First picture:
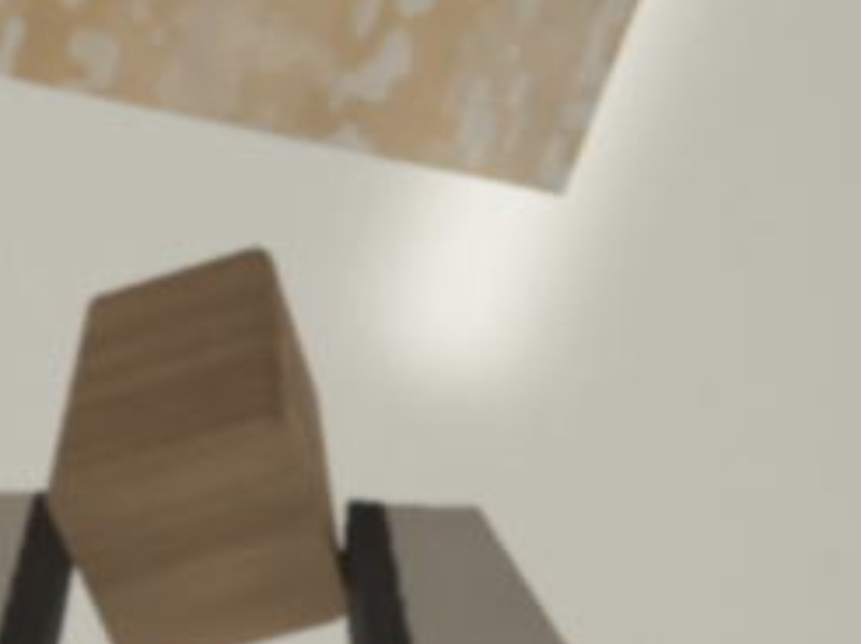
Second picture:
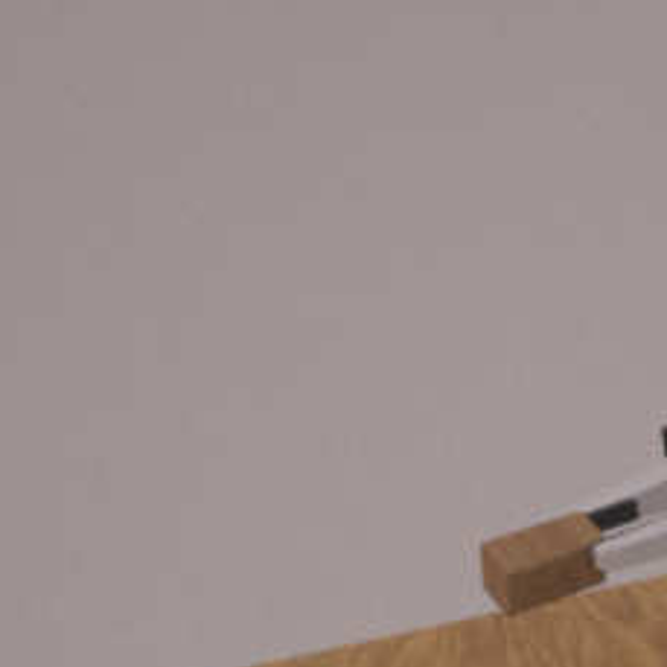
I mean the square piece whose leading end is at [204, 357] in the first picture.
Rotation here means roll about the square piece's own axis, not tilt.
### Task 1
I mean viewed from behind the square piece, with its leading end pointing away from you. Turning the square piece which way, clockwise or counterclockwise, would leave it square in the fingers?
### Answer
Clockwise

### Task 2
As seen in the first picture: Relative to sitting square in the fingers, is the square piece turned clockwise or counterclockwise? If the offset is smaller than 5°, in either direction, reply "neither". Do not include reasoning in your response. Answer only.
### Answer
Counterclockwise

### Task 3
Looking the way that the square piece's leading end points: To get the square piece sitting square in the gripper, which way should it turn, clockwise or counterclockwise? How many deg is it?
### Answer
Clockwise, 20°
